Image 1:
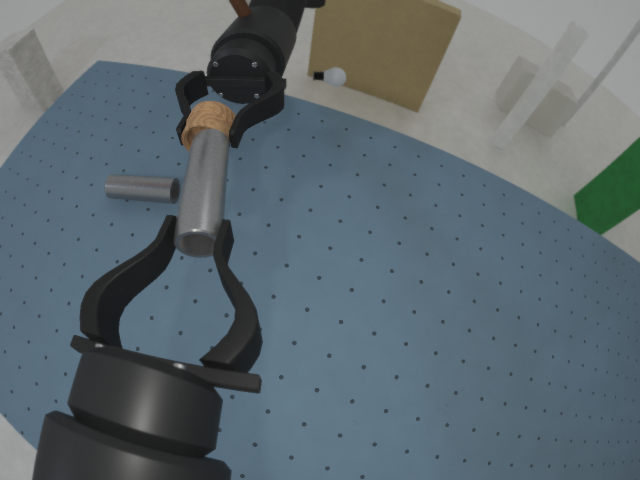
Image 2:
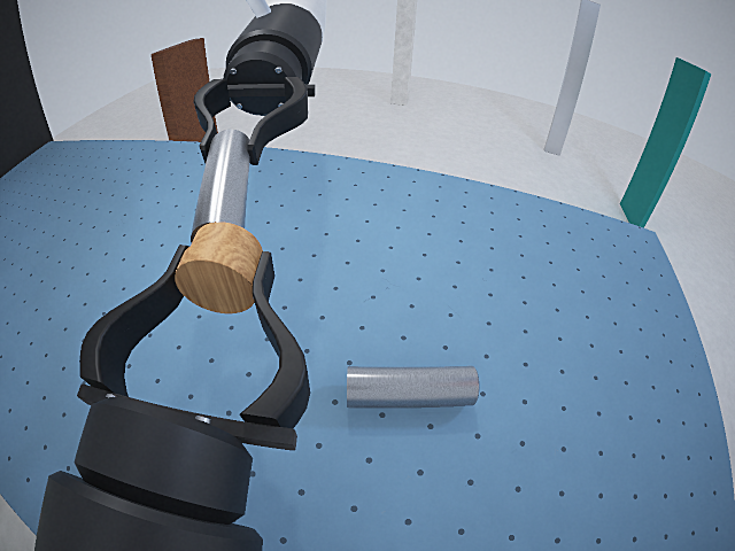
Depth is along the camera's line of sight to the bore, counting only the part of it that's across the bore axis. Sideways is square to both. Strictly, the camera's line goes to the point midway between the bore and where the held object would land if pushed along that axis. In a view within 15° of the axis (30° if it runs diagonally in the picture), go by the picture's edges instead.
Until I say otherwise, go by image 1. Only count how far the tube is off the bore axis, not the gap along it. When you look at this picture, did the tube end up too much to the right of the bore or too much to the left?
right
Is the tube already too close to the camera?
Yes
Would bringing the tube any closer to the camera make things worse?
Yes
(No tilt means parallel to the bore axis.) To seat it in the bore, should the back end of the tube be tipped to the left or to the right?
left
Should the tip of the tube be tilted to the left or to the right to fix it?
The tip should be tilted to the right.
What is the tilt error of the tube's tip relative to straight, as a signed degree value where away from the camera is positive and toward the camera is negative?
+9°
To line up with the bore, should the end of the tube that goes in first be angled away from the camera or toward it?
toward
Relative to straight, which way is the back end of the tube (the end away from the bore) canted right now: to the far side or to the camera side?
Camera side
